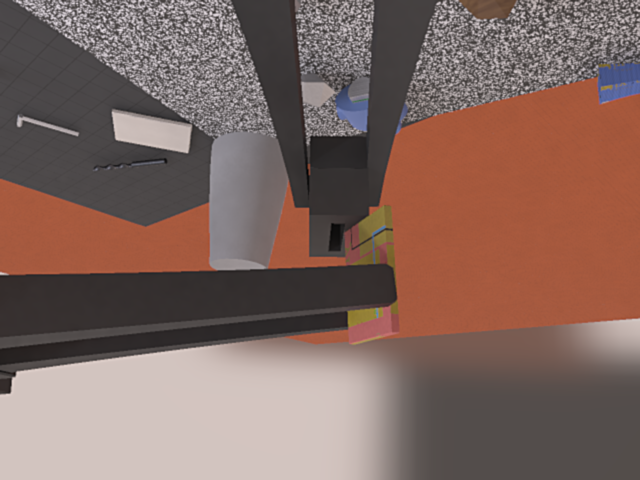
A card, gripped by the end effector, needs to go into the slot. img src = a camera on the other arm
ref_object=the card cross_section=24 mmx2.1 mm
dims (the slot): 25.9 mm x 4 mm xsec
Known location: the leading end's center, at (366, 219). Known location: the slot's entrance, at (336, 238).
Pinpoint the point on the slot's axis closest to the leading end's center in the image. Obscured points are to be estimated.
(336, 239)

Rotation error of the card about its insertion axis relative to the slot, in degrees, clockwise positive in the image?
+21

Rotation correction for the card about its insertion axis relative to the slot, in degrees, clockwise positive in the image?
-21

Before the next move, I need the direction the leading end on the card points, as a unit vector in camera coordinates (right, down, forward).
[-0.03, -0.96, 0.29]

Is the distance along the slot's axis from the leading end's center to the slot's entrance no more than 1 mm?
Yes

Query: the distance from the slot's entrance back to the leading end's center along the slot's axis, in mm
0.5 mm

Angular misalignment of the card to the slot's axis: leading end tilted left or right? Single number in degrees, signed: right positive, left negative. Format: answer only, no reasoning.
-2

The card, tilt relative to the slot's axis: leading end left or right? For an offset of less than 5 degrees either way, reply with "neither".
neither

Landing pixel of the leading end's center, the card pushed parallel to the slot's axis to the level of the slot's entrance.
(366, 218)

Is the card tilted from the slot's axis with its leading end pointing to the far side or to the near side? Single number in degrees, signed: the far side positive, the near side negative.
-2

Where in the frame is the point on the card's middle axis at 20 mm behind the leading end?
(370, 292)

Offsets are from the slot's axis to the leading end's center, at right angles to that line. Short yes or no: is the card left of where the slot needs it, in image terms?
No

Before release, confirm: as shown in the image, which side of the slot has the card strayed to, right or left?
Right

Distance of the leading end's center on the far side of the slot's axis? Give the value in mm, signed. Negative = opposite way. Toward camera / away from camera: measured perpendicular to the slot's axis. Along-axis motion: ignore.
-16.5

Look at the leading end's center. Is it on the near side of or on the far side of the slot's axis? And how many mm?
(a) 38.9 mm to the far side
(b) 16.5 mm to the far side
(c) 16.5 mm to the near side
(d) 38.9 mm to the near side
c

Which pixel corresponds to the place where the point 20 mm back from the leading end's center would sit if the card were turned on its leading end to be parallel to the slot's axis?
(367, 291)

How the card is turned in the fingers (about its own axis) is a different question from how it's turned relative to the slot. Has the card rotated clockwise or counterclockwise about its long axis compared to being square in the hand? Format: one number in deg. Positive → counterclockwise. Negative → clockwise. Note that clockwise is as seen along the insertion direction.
-19

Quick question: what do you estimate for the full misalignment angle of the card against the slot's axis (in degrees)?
3 degrees
